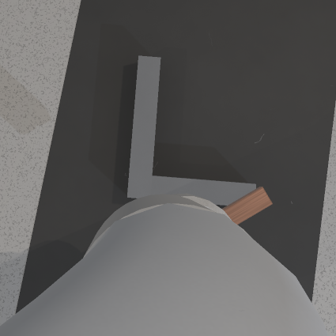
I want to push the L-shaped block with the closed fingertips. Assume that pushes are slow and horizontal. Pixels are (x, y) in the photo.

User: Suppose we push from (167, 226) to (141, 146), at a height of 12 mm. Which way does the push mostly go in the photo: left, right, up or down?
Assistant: up

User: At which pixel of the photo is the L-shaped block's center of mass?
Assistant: (167, 153)

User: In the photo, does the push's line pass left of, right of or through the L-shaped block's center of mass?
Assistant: Left of it

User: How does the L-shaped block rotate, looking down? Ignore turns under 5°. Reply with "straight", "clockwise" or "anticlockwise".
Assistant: clockwise
